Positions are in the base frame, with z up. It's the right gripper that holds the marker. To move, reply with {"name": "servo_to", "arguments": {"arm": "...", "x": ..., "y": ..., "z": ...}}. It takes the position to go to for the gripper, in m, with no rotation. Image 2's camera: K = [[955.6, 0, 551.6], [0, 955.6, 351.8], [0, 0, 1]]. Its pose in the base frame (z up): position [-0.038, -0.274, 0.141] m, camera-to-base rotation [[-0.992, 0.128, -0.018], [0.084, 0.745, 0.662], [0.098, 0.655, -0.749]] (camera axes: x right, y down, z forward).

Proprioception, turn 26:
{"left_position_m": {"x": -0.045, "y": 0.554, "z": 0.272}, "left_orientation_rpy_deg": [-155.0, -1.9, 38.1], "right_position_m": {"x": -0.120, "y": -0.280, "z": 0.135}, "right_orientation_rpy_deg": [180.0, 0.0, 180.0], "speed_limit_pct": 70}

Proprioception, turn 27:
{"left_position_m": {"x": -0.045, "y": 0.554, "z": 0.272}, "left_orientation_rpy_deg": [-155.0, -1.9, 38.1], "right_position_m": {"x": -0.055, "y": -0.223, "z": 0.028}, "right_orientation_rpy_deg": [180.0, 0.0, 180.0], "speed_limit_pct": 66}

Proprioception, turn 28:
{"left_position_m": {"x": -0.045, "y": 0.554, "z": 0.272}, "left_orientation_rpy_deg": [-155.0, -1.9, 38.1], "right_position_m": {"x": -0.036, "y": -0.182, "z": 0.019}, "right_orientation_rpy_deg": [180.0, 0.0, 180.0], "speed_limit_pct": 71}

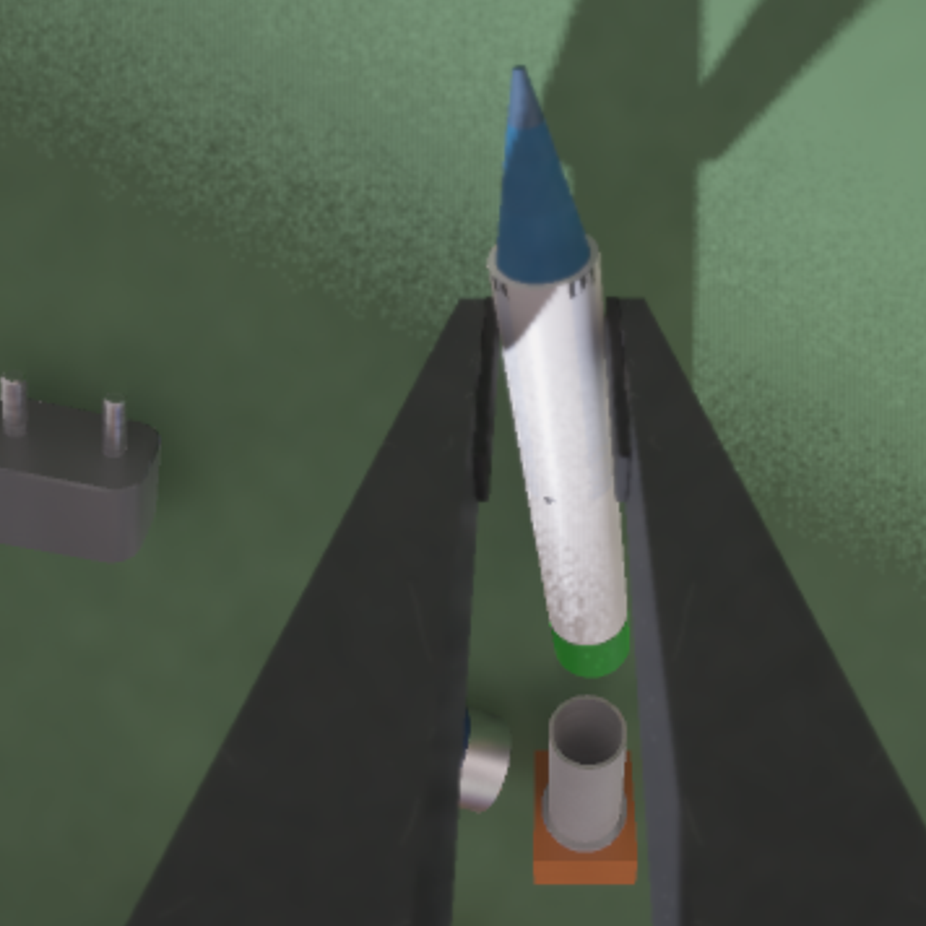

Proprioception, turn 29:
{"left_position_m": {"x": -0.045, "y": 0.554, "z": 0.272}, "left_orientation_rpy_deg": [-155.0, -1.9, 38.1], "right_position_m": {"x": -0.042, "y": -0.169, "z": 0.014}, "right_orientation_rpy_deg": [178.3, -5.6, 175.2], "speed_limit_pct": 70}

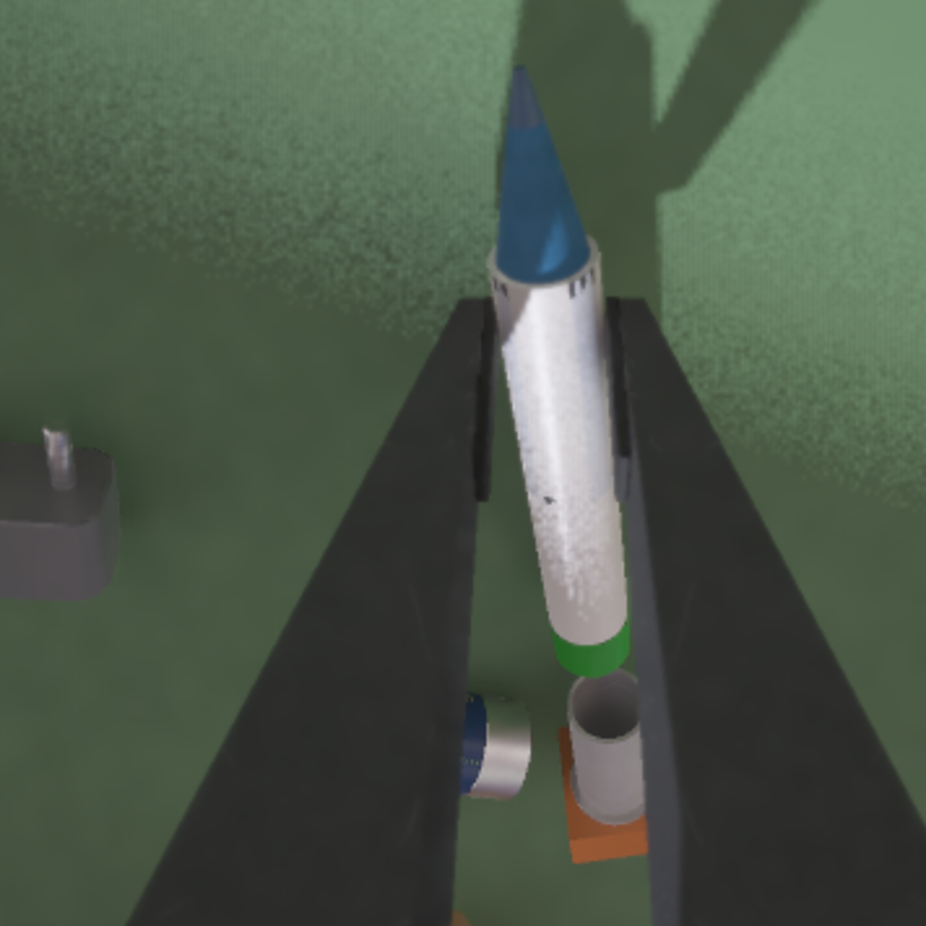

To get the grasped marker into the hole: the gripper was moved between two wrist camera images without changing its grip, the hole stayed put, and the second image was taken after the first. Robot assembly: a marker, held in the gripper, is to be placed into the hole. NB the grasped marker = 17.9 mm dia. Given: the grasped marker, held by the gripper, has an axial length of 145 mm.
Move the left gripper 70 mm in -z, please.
{"name": "servo_to", "arguments": {"arm": "left", "x": -0.045, "y": 0.554, "z": 0.202}}
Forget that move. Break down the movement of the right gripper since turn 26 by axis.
{"x": 0.078, "y": 0.111, "z": -0.121}
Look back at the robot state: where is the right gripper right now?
{"x": -0.042, "y": -0.169, "z": 0.014}
